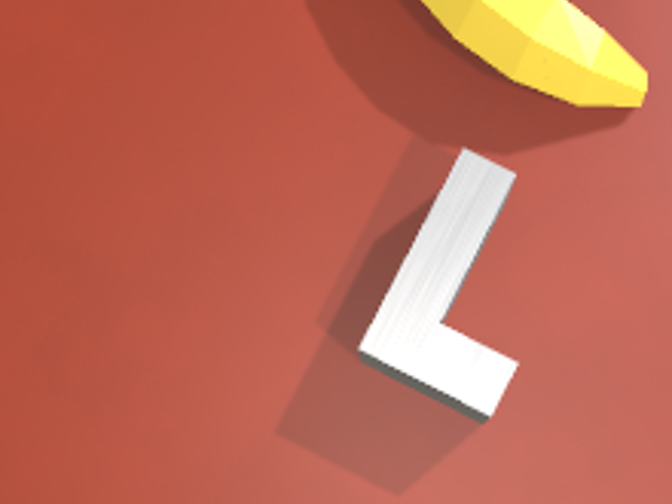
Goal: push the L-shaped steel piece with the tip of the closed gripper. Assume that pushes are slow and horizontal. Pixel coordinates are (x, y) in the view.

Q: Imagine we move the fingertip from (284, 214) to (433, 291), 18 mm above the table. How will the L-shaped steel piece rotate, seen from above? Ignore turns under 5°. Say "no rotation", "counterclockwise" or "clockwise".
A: no rotation
